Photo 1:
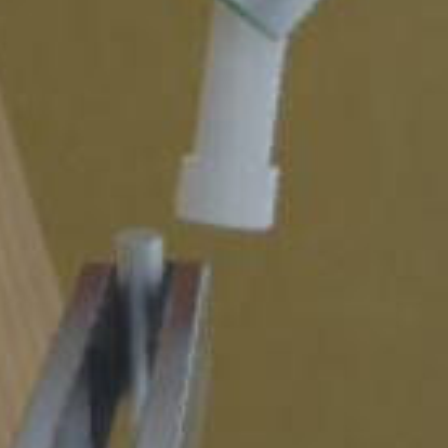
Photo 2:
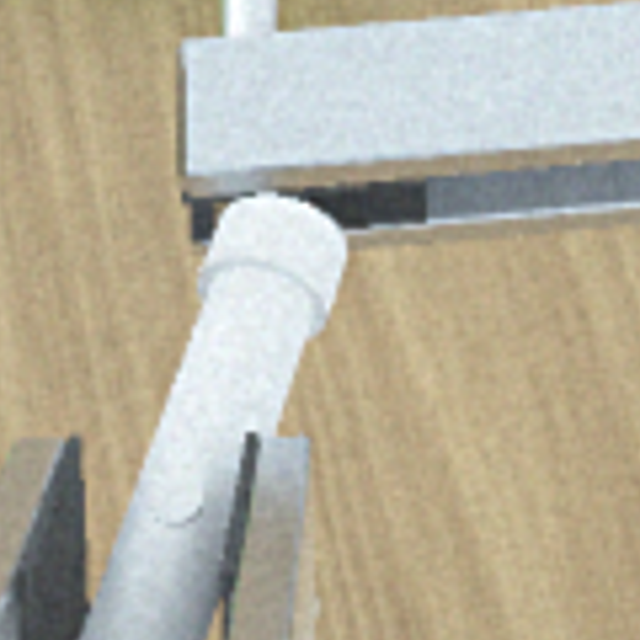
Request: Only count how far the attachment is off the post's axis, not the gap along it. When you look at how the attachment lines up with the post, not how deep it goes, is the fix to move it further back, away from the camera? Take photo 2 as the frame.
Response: Yes
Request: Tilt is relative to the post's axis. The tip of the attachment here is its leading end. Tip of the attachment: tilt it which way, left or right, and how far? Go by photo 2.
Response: 15° to the left
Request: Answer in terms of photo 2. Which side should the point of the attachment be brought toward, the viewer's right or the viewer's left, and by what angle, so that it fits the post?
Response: The viewer's left, 15°
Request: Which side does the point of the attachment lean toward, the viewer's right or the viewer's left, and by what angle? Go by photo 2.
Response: The viewer's right, 15°
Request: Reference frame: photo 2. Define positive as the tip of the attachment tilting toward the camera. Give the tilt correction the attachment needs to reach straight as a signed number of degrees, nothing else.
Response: 7
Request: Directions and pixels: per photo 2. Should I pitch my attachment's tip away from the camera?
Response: No.
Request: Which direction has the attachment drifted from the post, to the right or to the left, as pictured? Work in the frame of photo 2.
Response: It has drifted to the right.
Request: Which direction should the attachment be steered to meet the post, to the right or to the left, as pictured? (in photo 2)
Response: It should be steered to the left.
